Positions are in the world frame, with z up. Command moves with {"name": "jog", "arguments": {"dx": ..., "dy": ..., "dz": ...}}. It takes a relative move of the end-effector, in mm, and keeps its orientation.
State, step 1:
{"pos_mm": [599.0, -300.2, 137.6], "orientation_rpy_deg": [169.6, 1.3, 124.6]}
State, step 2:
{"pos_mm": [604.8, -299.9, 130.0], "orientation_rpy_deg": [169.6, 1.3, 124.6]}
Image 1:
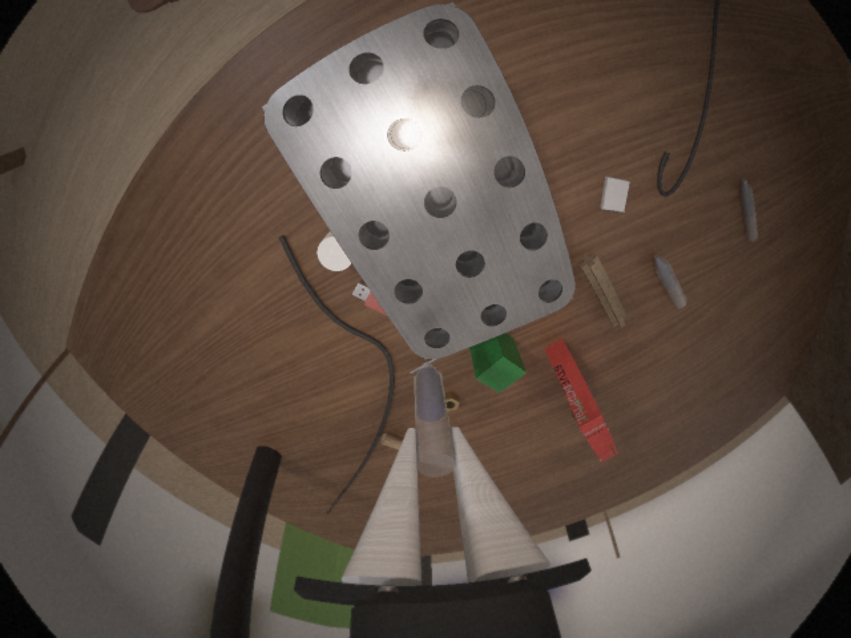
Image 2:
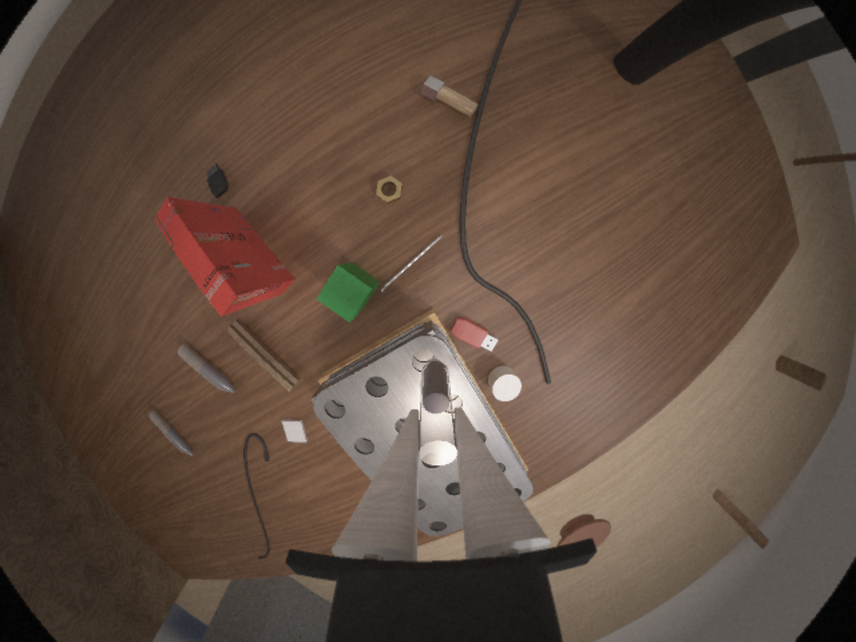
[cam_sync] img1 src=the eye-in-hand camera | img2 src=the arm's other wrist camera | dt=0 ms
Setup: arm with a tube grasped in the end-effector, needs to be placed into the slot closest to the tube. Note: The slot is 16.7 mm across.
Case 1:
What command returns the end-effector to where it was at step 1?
{"name": "jog", "arguments": {"dx": -5.8, "dy": -0.3, "dz": 7.6}}
